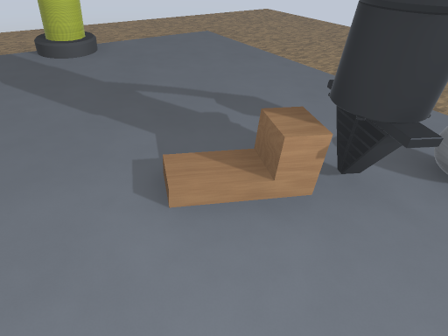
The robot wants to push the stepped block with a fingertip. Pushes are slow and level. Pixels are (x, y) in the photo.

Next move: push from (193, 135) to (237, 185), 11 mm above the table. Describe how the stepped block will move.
It slides, and turns counterclockwise by about 45° (seen from above).
